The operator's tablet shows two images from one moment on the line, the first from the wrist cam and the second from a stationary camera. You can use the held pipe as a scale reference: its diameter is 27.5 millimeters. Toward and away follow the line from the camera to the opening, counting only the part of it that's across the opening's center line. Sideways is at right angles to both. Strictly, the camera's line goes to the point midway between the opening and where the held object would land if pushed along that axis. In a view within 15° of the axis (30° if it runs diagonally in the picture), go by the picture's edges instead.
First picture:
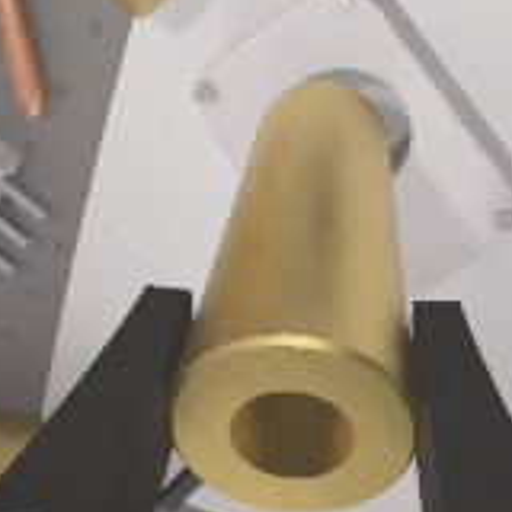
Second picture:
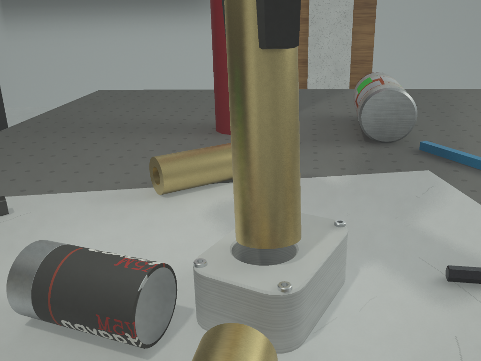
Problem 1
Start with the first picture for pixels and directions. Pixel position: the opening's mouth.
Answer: (346, 132)
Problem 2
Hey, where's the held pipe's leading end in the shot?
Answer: (322, 141)
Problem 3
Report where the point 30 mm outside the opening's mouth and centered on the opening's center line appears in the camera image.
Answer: (323, 180)
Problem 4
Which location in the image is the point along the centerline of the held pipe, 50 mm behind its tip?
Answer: (310, 251)
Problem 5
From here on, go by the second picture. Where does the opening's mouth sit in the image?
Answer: (264, 248)
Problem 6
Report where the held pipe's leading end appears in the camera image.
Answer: (268, 237)
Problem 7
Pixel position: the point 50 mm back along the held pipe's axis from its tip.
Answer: (264, 117)
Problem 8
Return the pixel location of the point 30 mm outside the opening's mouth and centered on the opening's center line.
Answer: (263, 183)
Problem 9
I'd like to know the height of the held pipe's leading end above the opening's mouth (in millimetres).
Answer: 7.0 mm
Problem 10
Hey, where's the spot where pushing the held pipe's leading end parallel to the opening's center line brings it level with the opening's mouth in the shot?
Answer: (268, 252)
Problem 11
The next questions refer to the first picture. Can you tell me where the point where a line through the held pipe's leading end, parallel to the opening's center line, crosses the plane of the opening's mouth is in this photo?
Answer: (327, 131)
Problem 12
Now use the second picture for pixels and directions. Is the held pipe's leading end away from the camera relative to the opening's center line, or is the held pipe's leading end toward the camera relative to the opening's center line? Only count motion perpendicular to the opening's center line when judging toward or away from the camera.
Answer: Toward
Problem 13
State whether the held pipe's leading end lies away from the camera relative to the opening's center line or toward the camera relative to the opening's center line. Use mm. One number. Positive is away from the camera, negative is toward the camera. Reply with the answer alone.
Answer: -3.6
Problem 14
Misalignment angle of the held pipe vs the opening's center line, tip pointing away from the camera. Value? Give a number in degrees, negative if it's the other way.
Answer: -7.6
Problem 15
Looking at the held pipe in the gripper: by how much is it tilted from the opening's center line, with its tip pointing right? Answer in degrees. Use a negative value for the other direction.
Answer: 1.5
